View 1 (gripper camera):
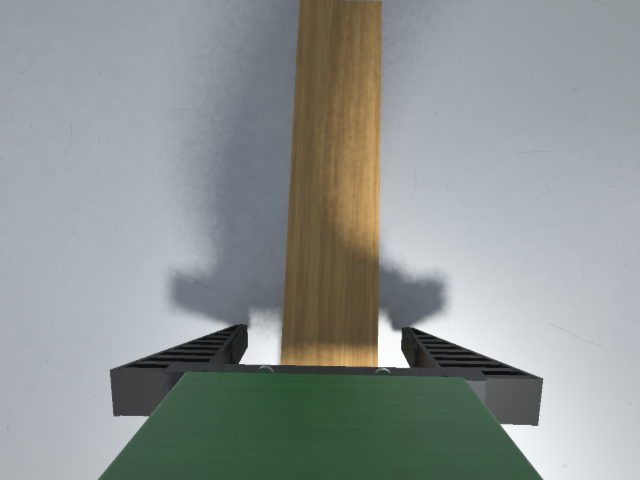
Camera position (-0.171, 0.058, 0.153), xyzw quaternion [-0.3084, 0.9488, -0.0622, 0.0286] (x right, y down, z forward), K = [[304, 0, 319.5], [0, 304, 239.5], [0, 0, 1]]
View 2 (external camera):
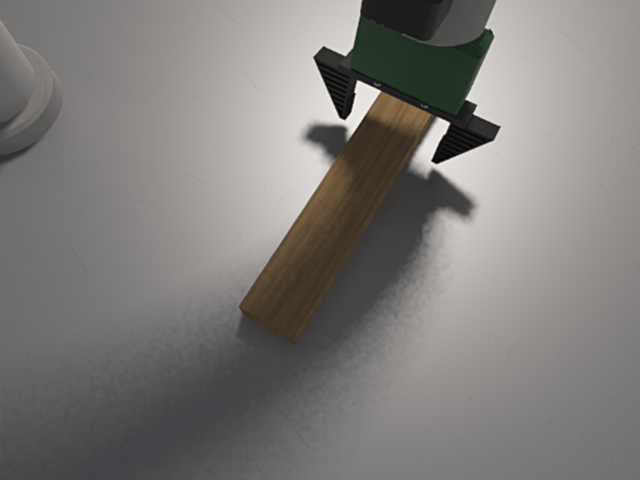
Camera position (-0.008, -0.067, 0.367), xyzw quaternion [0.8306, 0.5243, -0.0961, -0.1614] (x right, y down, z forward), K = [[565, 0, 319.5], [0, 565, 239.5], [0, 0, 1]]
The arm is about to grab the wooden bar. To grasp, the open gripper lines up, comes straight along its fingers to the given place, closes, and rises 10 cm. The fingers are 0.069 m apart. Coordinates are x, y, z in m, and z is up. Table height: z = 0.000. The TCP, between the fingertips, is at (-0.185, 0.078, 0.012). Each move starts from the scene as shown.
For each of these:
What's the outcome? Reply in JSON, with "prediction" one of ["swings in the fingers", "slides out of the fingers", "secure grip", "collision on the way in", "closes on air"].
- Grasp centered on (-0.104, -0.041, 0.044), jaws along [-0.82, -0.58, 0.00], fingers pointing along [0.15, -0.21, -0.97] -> {"prediction": "closes on air"}
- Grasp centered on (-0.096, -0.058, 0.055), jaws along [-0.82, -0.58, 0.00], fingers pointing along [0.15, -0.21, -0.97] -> {"prediction": "closes on air"}
